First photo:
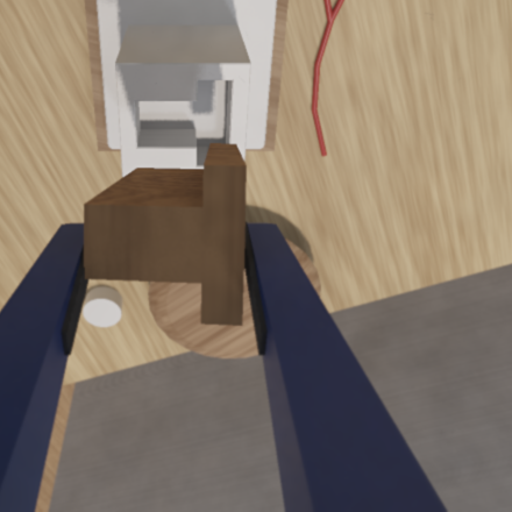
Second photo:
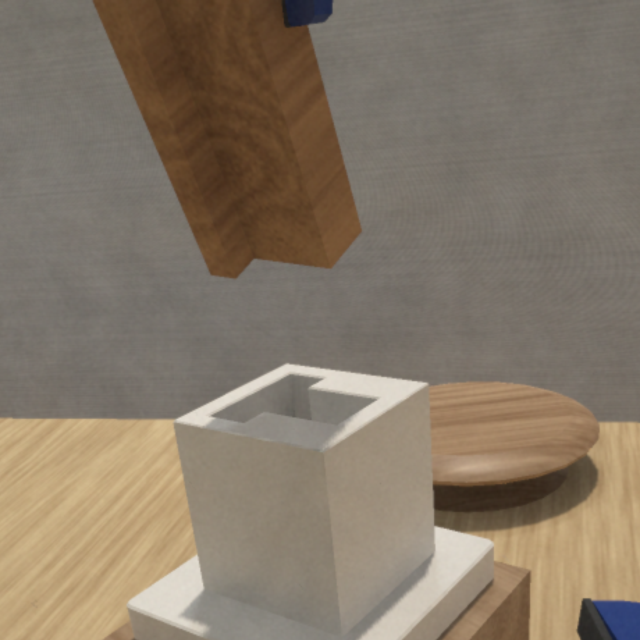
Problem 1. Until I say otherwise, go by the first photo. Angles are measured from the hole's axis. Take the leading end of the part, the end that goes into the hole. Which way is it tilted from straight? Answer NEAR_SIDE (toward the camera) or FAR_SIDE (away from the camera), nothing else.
FAR_SIDE

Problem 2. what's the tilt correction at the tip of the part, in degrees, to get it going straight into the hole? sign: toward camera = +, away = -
+24°

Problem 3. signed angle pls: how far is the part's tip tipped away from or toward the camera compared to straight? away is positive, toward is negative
+24°

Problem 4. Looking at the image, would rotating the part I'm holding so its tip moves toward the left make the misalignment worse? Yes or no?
No

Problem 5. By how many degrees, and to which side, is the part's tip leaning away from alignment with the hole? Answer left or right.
4 degrees, right

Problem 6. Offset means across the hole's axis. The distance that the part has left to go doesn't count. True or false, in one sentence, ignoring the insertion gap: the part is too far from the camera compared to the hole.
True, it is too far from the camera.

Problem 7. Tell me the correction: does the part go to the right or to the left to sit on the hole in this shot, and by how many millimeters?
To the left, 0.9 millimeters
